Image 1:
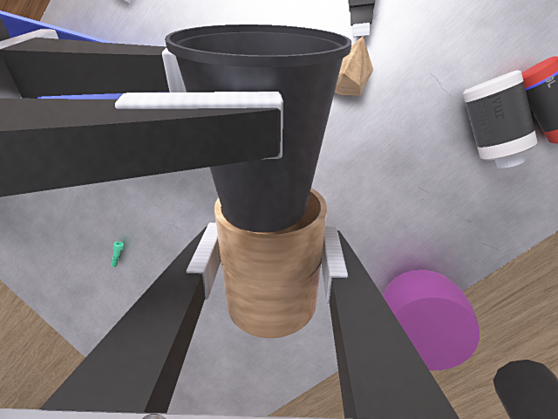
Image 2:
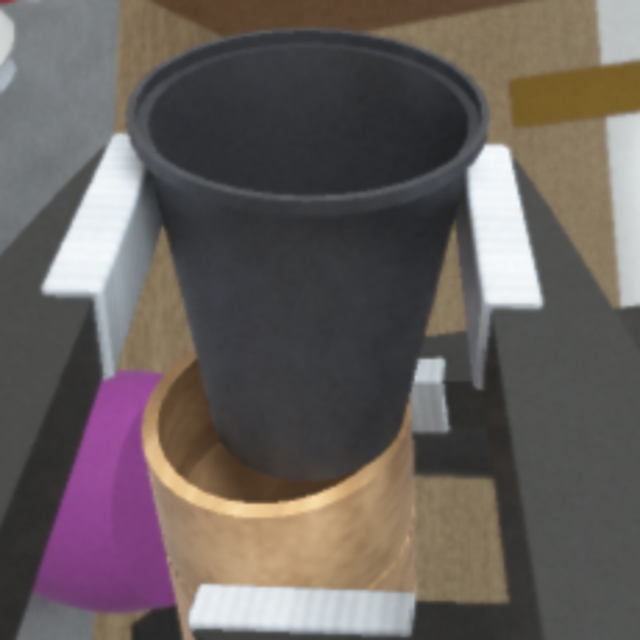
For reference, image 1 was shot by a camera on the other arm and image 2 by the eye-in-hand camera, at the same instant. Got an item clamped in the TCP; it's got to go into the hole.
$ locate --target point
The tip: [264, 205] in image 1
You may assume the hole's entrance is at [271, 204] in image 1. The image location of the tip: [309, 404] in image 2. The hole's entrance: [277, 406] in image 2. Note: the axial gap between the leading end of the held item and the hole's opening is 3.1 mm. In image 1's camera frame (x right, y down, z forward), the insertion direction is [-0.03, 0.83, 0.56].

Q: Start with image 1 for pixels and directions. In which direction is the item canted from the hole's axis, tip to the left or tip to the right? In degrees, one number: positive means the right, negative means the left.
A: 0

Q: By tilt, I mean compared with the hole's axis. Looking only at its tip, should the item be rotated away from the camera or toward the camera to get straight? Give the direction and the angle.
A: Toward the camera, 4°

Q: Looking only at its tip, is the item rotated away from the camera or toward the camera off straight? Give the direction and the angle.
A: Away from the camera, 4°

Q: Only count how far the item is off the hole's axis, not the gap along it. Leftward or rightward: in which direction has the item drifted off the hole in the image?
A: Leftward

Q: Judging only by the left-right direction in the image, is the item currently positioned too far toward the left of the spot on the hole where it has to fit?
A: Yes

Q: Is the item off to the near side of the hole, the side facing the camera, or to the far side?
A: near
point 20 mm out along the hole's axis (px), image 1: [270, 155]
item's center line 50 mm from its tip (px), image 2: [310, 127]
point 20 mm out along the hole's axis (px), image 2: [266, 309]
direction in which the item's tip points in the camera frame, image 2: [-0.04, 0.87, 0.49]
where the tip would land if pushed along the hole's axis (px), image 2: [310, 418]
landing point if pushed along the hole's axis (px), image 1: [264, 212]

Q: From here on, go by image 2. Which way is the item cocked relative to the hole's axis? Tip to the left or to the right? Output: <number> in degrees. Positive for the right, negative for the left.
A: -4

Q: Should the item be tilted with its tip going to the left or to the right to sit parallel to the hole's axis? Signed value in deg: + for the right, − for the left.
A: 4

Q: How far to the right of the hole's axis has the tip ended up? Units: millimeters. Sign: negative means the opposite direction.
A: 5.0
